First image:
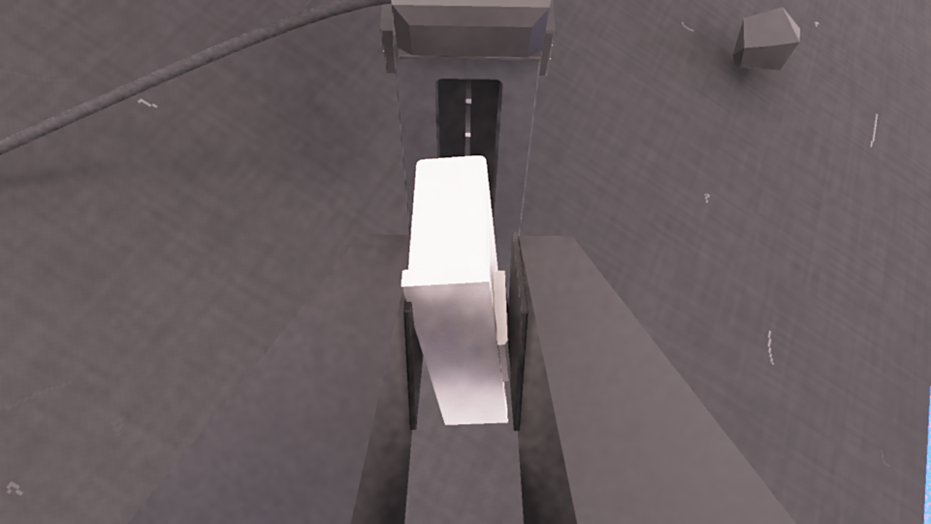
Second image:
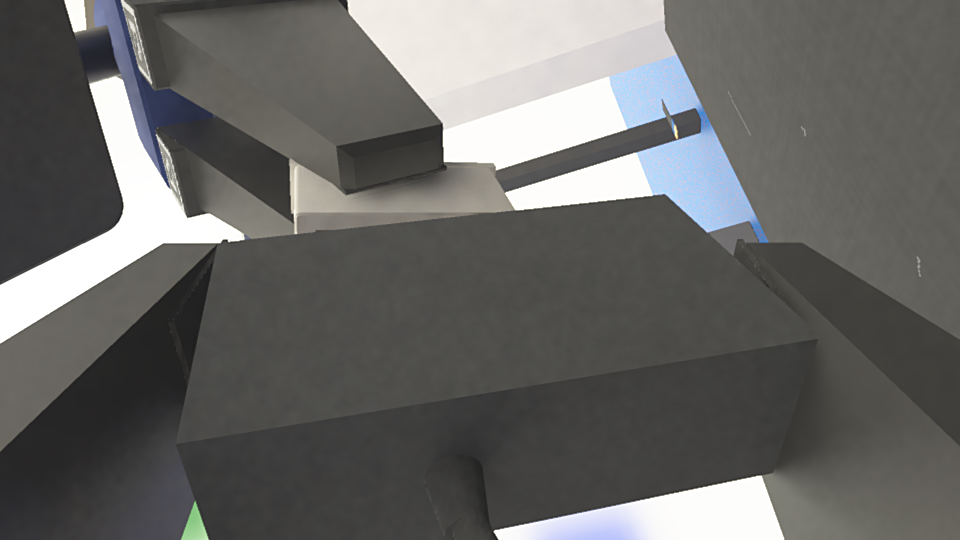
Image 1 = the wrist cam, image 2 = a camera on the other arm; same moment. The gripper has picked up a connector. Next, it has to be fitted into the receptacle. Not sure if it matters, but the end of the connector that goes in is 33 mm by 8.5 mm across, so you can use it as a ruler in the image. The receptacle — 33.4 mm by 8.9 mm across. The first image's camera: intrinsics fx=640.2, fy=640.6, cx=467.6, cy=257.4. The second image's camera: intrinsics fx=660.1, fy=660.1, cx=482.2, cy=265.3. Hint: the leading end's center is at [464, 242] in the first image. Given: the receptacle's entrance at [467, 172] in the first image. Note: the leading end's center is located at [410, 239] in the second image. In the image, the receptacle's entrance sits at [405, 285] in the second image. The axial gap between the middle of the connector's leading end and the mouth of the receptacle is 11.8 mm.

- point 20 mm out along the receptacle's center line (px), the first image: [466, 279]
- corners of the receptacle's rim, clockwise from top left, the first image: [434, 78], [503, 79], [491, 243], [439, 242]
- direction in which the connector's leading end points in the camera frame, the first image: [0.00, -0.79, 0.62]
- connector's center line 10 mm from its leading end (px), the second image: [401, 209]
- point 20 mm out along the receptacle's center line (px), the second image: [388, 217]
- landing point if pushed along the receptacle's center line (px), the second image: [422, 281]
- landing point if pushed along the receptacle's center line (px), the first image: [465, 182]
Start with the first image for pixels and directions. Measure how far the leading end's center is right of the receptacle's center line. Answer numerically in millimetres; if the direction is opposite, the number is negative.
-0.3
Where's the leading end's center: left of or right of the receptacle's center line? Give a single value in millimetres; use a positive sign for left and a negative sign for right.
0.3
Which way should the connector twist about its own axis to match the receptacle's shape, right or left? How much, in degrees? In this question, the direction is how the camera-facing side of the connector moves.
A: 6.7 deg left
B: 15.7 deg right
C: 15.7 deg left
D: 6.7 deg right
D
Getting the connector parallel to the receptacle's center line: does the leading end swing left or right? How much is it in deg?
0.0 deg
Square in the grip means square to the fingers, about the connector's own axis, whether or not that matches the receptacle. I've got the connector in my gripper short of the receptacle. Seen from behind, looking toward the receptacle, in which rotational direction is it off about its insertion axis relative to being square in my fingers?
Counter-clockwise
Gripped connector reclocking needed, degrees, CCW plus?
-6.3°
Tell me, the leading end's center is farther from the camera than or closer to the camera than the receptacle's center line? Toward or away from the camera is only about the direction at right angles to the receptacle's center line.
farther
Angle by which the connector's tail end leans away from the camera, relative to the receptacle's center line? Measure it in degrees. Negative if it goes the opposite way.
0.0
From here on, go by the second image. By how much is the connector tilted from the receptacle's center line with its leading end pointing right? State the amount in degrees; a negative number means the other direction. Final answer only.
0.0
